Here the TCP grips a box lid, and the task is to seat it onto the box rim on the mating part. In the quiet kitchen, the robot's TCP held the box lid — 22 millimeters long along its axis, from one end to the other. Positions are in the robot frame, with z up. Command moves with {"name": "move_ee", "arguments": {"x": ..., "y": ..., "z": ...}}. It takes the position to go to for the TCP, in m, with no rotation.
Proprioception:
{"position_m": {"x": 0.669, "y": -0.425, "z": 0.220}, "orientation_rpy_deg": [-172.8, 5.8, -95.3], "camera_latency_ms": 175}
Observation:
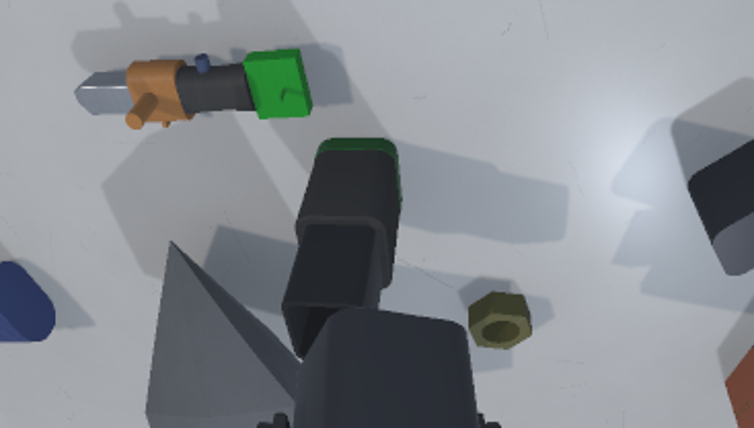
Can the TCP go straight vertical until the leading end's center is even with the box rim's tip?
{"name": "move_ee", "arguments": {"x": 0.669, "y": -0.425, "z": 0.202}}
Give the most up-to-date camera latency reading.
175 ms
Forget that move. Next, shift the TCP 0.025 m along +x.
{"name": "move_ee", "arguments": {"x": 0.694, "y": -0.425, "z": 0.220}}
